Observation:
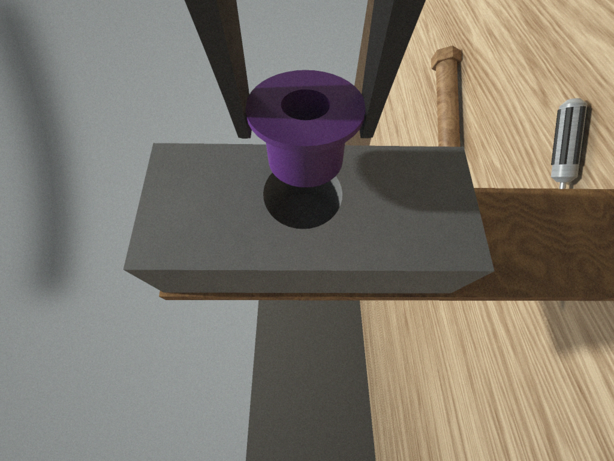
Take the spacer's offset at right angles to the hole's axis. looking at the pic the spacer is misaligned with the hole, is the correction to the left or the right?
to the left

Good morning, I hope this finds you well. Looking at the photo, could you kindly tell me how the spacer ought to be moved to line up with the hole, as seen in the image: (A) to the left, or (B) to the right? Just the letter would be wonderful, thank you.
A

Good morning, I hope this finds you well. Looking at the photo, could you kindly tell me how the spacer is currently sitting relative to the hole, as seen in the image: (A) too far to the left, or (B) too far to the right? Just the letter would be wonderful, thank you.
B

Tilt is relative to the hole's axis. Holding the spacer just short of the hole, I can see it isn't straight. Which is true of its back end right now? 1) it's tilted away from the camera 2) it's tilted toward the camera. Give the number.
1

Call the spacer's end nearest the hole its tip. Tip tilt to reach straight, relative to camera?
8.9° away from the camera.

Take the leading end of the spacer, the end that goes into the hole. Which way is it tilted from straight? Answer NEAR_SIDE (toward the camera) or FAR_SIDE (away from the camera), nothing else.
NEAR_SIDE

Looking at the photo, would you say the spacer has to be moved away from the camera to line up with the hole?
No

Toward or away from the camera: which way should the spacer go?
Toward the camera
